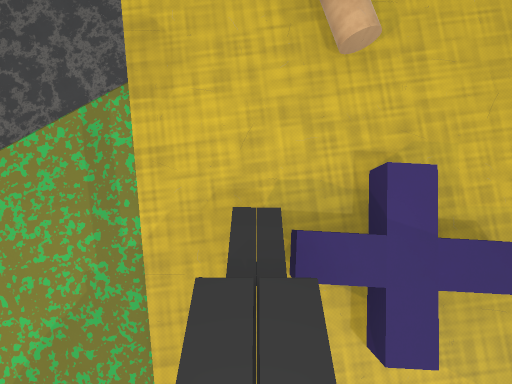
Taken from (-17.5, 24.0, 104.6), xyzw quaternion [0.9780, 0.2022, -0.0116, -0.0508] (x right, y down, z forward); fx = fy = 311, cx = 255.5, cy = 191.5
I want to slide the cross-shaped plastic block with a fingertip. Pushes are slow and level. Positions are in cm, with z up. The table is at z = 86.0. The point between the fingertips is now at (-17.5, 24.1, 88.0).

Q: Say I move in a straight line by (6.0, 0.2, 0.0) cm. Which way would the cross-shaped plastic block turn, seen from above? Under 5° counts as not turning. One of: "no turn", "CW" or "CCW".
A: CCW

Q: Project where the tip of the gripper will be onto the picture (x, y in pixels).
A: (363, 265)

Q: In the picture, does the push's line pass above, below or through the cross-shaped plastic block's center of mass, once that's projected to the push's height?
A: Below it
